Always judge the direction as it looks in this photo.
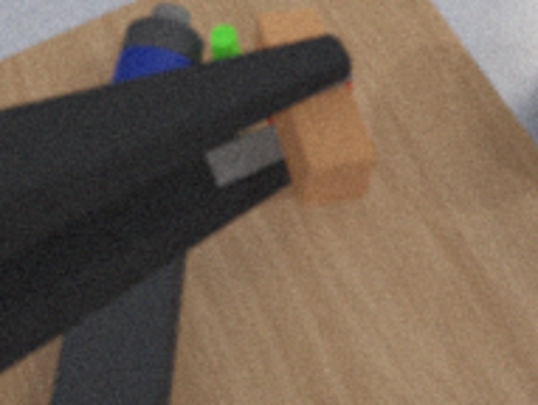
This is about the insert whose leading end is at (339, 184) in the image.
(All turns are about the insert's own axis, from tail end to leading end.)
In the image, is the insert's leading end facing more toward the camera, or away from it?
Toward

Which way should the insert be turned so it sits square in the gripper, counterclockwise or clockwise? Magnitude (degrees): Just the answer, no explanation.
11° counterclockwise
